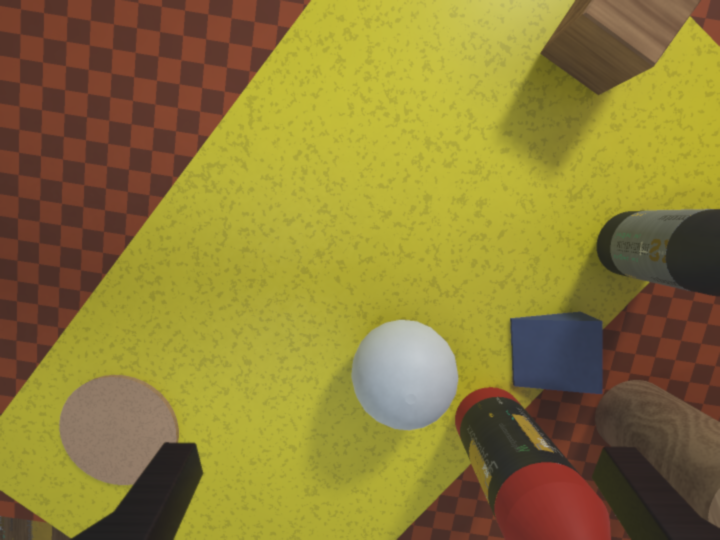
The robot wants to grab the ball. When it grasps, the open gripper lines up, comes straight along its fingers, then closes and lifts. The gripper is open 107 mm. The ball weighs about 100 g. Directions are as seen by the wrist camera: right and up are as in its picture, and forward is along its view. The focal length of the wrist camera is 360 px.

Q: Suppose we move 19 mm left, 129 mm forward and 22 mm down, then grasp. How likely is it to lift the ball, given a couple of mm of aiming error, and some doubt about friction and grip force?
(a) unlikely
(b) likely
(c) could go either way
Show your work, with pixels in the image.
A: Open fingertips: [261, 385] and [431, 387]
Their height above the table: 47 mm
Way in: a finger hits the ball at [436, 410].
Answer: a

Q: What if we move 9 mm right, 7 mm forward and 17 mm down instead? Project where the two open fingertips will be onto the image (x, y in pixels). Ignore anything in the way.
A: [242, 506] and [614, 510]
